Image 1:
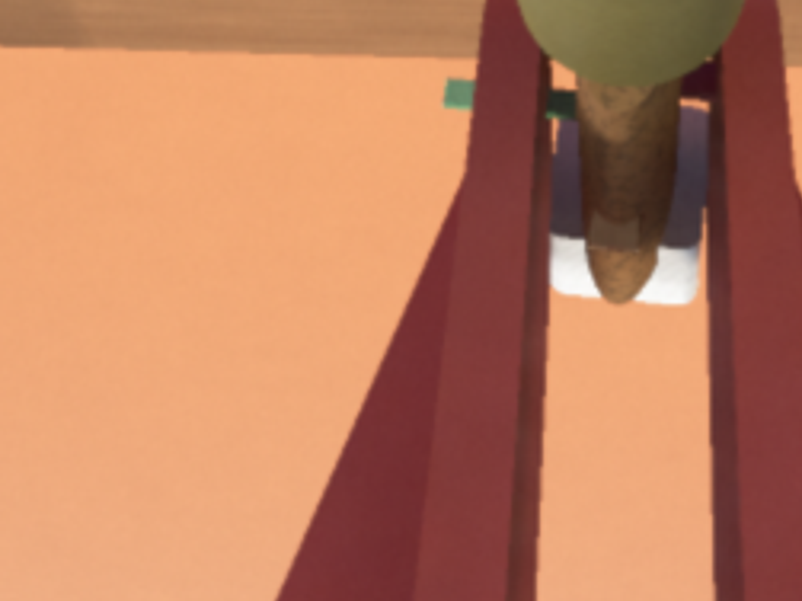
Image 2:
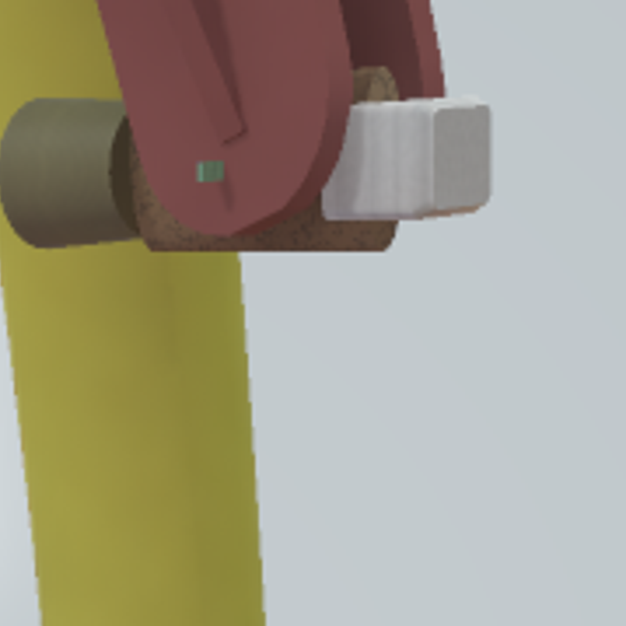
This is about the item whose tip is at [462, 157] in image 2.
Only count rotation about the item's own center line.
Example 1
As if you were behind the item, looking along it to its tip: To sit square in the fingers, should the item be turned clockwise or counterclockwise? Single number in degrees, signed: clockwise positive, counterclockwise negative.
-5.4

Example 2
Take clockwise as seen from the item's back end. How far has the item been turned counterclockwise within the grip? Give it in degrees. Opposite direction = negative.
-5.4

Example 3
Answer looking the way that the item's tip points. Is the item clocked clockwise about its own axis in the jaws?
yes
